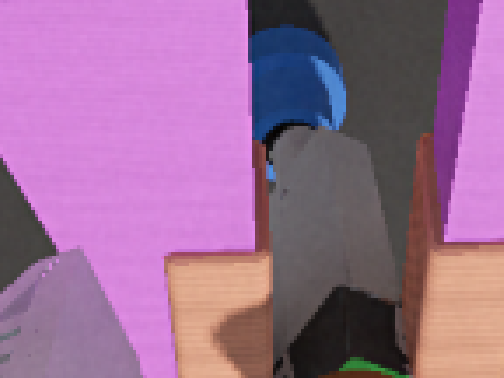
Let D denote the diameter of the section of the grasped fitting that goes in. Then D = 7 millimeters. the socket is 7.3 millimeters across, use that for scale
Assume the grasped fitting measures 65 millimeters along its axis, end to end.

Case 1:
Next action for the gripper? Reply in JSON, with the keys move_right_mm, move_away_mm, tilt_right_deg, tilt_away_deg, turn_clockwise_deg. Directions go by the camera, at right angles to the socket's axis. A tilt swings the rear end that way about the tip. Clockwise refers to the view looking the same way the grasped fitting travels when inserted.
{"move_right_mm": -0.8, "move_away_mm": 0.5, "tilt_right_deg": -2, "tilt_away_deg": -3, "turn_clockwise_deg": 0}
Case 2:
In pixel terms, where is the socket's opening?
[292, 145]
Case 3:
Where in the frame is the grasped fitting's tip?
[299, 143]
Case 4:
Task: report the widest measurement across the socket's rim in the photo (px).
61
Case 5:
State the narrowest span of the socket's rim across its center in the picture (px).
51
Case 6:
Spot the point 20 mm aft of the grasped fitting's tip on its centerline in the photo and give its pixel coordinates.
[318, 251]
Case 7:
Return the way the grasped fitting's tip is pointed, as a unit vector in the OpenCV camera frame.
[-0.12, -0.70, 0.71]
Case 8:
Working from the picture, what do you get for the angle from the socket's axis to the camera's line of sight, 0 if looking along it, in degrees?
34
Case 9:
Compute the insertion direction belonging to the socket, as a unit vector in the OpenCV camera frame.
[-0.08, -0.66, 0.75]
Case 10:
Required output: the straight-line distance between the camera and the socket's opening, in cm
20.3 cm
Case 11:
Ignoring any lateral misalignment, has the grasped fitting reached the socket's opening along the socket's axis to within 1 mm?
yes
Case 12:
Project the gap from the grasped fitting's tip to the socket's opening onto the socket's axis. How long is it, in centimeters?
0.03 cm
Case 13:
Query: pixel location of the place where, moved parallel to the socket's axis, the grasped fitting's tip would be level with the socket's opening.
[299, 141]
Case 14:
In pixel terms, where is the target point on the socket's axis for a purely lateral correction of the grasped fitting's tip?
[292, 147]
